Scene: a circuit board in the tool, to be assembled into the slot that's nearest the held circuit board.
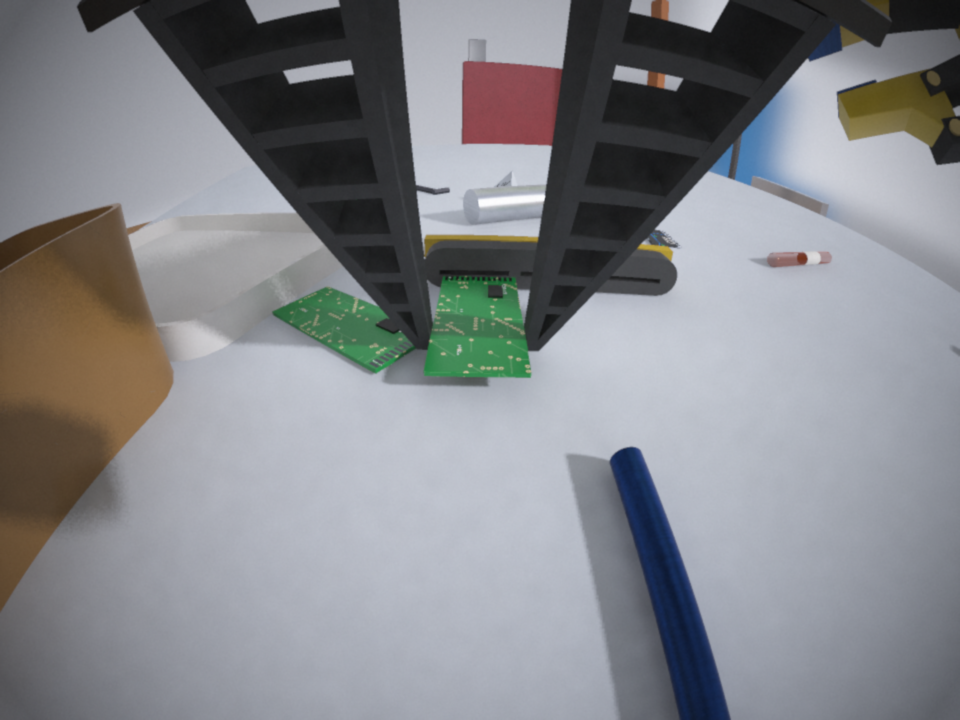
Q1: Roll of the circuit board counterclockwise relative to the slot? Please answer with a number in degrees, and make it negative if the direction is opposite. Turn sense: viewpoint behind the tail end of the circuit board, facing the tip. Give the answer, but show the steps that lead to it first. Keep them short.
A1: Across its tip, its midline runs from (443, 278) to (515, 279)
Matched to the slot, that would run from (443, 278) to (515, 279)
So it's rolled about 0°
Final answer: 0
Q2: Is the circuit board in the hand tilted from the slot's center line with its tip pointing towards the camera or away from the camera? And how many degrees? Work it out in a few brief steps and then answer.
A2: Tip at (479, 278)
50 mm back along its center line: (477, 349)
If it were straight, that would be at (477, 349)
The difference has a component of 0.1 px towards the camera
At about 3.04 px/mm, that's 0.1 / 3.04 = 0.0 mm
Its tail end leans asin(0.0 / 50) = 0° that way
Final answer: 0°
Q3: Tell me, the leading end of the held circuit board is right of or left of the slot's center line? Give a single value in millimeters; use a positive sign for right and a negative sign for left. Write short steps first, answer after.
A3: Tip at (479, 278), slot at (474, 272)
Gap along the axis ≈ 6.9 mm
Pushed straight in, it lands at (479, 271)
Its miss has a component of 5.3 px right
Scale that way ≈ 2.52 px/mm
Offset = 5.3 / 2.52 = 2.1 mm
Final answer: +2.1
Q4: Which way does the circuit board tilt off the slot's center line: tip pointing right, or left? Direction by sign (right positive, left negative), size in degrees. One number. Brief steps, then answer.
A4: Tip at (479, 278)
50 mm back along its center line: (477, 349)
If it were straight, that would be at (477, 349)
The difference has a component of 0.0 px left
At about 3.61 px/mm, that's 0.0 / 3.61 = 0.0 mm
Its tail end leans asin(0.0 / 50) = 0° that way
Final answer: 0
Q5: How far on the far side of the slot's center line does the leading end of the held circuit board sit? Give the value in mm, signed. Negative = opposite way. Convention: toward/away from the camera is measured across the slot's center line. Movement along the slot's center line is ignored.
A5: -0.5
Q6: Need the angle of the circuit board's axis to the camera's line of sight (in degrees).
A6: 23°
